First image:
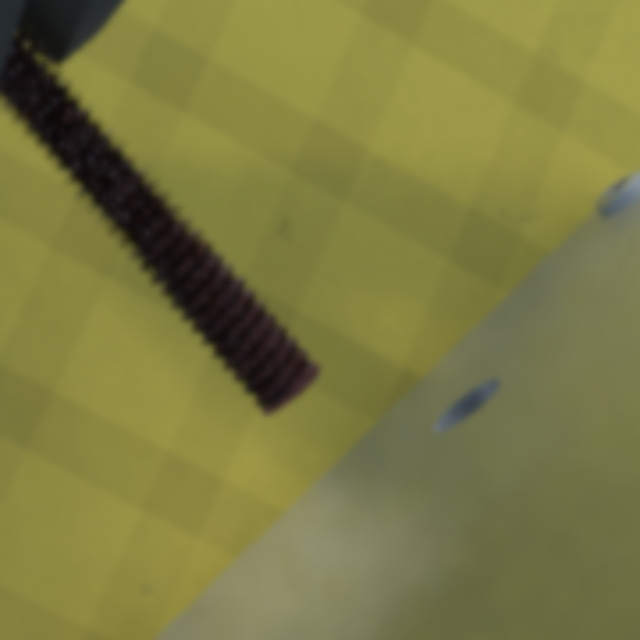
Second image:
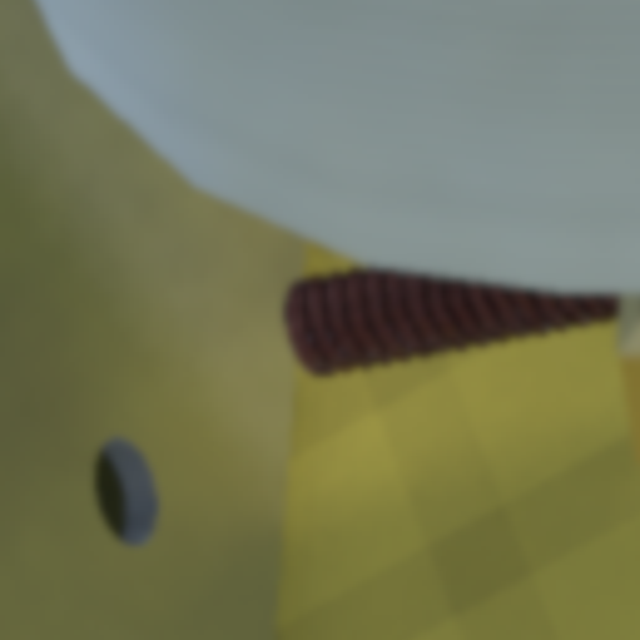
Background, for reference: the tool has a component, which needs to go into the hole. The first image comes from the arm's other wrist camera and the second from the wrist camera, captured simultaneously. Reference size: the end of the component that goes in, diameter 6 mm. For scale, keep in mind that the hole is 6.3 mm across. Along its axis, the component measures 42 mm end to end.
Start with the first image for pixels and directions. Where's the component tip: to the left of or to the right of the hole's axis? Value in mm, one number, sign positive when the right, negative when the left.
-9.5
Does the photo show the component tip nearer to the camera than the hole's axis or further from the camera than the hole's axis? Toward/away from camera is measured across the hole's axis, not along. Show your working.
The first image: tip at [293, 392], hole at [467, 405]
The second image: tip at [307, 329], hole at [126, 492]
Let g be the gap along the axis, d the offset away from the first image's camera, and s the offset to the right in the first image
s ≈ -9.5 mm
In the first image it looks 8.9 mm out along the axis: 0.97 g + 0.24 d + 0.01 s = 8.9
In the second image it looks -7.6 mm across the axis (down is positive): 0.81 d + 0.59 s = -7.6
Solving: g = 9.9 mm, d = -2.5 mm
=> nearer
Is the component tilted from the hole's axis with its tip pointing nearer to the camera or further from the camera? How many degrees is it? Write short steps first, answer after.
If it were straight, the component would be seen about 80° from end-on
It's seen about 80° from end-on
Its back end leans 80 - 80 = 0°
=> 0 degrees
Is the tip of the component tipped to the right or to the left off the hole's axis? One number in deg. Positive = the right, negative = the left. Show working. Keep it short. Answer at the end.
Tip at [293, 392]
30 mm back along its center line: [36, 95]
If it were straight, that would be at [40, 93]
The difference has a component of 4.4 px to the left
At about 13.3 px/mm, that's 4.4 / 13.3 = 0.3 mm
Its back end leans asin(0.3 / 30) = 1° that way, so its tip points to the right
=> 1
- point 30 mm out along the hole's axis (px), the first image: [219, 109]
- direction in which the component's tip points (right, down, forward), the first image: [0.66, 0.75, 0.07]
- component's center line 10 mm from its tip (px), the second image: [464, 298]
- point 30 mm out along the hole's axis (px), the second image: [614, 412]
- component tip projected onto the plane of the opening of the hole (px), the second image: [158, 355]
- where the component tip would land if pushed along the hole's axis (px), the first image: [374, 488]
